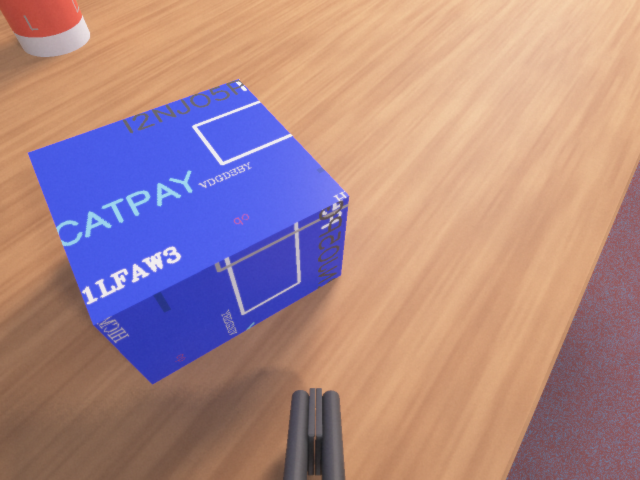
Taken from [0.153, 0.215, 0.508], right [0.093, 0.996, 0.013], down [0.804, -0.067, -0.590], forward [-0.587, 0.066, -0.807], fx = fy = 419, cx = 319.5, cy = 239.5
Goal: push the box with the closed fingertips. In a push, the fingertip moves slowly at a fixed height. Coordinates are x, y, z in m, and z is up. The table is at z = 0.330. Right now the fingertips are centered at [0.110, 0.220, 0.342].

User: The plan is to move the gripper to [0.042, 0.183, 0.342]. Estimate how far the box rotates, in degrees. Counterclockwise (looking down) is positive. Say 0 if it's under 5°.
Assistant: 0
